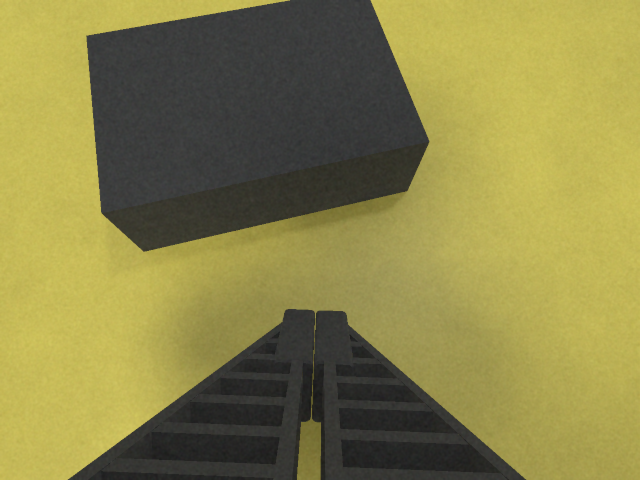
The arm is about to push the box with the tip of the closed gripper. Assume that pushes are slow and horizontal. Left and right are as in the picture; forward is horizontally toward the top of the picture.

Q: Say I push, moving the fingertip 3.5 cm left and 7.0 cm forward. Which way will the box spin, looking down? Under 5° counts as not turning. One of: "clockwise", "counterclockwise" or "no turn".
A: clockwise

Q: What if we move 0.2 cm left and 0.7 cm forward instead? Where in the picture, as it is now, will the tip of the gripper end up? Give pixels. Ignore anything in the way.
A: (308, 311)
